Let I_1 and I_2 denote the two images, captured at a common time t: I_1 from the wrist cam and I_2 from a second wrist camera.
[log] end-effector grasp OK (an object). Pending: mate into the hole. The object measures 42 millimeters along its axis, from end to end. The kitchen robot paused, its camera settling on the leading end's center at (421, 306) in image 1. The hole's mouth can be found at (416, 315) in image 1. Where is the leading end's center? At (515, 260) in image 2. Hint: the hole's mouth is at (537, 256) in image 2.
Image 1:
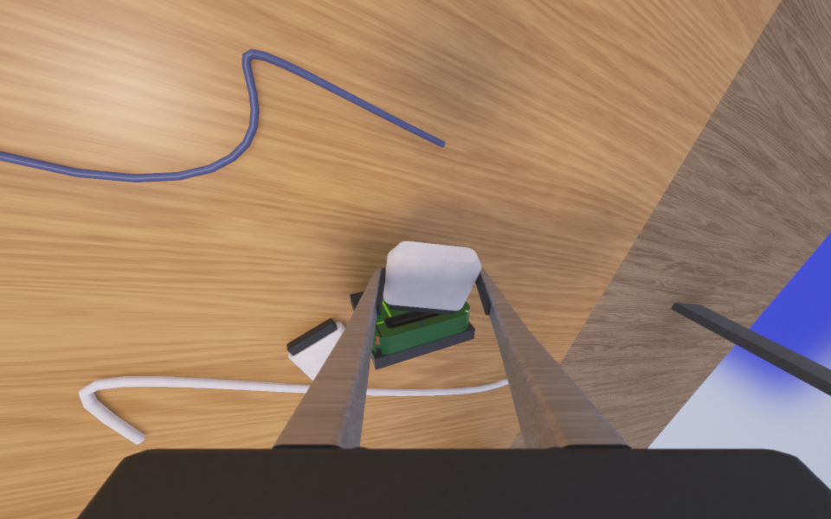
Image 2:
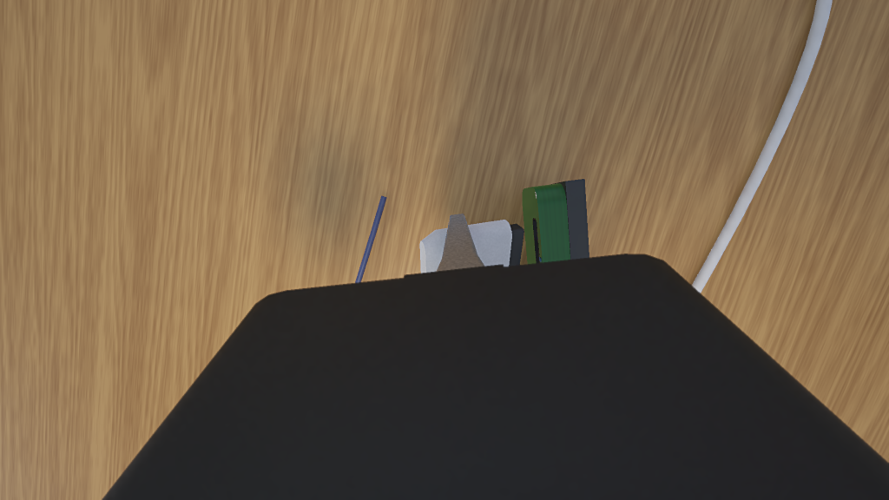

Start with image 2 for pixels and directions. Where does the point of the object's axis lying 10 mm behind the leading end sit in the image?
(495, 264)
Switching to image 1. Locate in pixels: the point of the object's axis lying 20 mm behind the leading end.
(428, 283)
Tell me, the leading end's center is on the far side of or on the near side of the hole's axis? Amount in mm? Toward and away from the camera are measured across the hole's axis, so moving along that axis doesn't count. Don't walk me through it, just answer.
5.0 mm to the near side
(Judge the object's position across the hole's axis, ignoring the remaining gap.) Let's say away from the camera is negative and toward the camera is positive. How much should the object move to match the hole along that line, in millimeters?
-5.0 mm
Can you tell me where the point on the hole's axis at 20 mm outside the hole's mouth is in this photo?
(416, 284)
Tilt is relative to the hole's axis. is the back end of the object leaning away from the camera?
no
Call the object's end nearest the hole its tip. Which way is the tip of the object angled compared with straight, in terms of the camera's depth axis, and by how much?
Away from the camera, 21°
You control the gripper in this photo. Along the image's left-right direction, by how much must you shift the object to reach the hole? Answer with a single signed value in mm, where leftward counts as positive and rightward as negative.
+2.7 mm
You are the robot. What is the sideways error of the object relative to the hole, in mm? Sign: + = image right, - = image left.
+2.7 mm
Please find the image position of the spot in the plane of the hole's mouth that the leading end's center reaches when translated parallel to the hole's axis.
(421, 322)
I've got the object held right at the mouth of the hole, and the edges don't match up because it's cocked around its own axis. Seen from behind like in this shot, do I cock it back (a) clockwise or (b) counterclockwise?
b
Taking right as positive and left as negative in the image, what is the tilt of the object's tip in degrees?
-8°
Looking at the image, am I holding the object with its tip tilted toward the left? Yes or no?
Yes
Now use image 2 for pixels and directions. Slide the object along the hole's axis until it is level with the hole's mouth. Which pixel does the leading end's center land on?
(540, 257)
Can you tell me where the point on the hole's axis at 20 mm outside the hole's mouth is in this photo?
(492, 261)
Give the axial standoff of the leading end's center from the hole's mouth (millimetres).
10.4
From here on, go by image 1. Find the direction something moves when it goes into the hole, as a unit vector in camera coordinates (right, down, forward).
[0.01, 0.88, 0.48]
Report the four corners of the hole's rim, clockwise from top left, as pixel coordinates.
(384, 319), (441, 304), (447, 312), (388, 328)
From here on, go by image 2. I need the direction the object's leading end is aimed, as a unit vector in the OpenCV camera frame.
[0.94, -0.16, 0.30]
